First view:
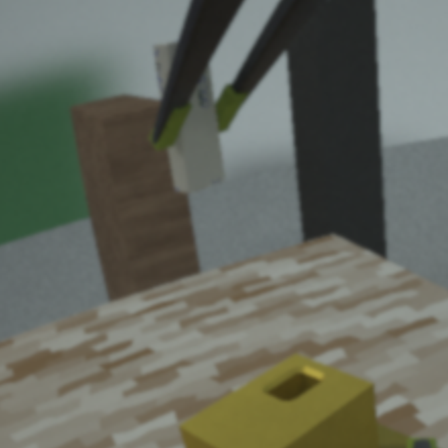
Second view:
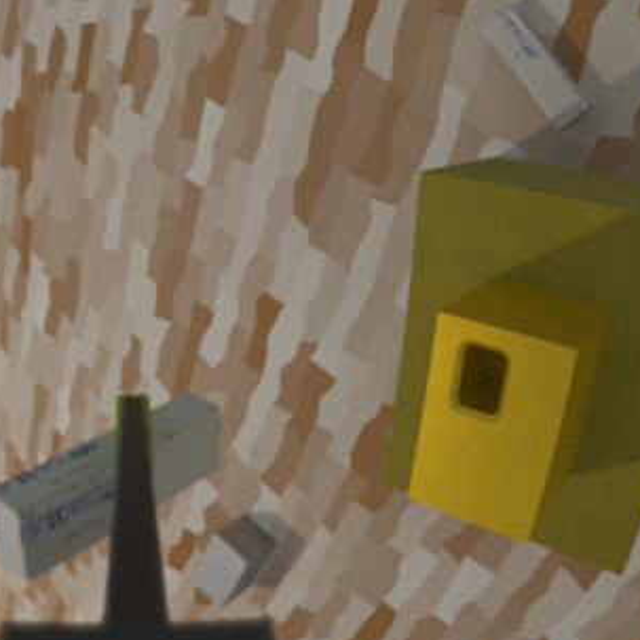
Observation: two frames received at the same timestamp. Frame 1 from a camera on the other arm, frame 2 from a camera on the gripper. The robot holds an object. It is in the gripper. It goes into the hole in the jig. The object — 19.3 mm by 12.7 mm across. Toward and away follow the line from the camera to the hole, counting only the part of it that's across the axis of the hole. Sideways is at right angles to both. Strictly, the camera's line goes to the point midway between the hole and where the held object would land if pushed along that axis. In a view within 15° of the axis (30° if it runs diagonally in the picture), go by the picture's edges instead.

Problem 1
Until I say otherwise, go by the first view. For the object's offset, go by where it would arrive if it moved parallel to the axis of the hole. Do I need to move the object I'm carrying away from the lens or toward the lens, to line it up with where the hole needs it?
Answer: I need to move it toward the lens.
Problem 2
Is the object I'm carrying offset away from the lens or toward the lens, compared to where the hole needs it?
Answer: It's offset away from the lens.
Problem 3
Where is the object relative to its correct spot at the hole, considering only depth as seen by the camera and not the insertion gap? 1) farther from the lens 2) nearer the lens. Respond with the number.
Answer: 1
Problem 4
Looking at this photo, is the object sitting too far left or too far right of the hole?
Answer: It's sitting too far left.
